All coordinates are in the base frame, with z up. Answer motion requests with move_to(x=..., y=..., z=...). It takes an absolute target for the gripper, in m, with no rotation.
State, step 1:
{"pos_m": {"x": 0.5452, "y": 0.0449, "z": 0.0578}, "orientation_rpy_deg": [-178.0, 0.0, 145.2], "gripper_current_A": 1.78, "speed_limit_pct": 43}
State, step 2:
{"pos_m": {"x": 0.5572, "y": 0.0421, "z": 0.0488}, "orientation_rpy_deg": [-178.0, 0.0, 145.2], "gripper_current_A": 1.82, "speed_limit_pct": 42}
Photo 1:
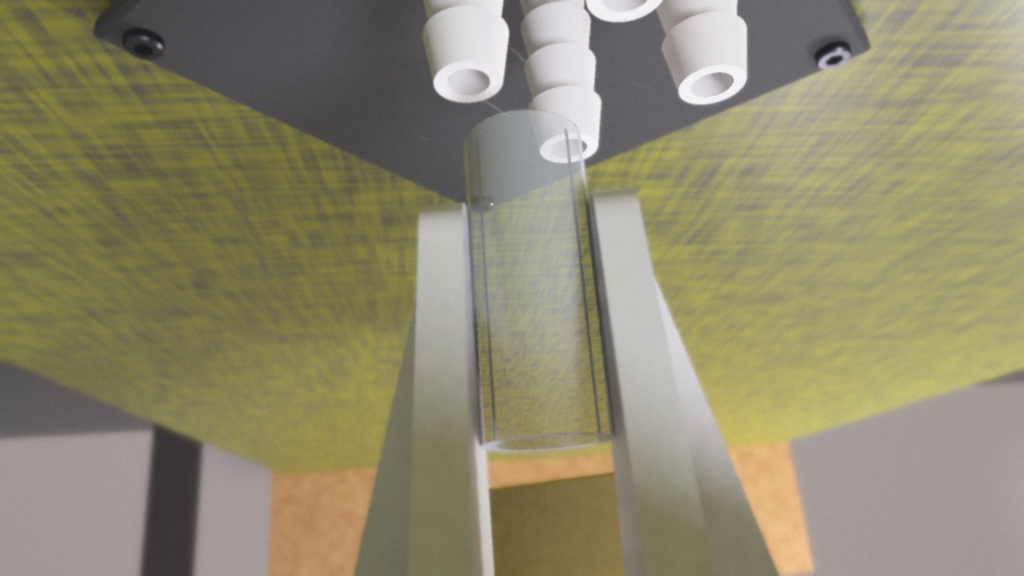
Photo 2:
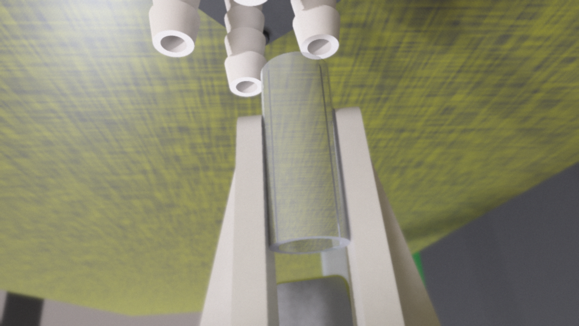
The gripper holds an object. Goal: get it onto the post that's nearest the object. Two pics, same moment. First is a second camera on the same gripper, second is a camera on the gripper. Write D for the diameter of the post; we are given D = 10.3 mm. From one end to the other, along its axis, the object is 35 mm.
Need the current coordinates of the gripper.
{"x": 0.5572, "y": 0.0421, "z": 0.0488}
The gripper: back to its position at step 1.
move_to(x=0.5452, y=0.0449, z=0.0578)
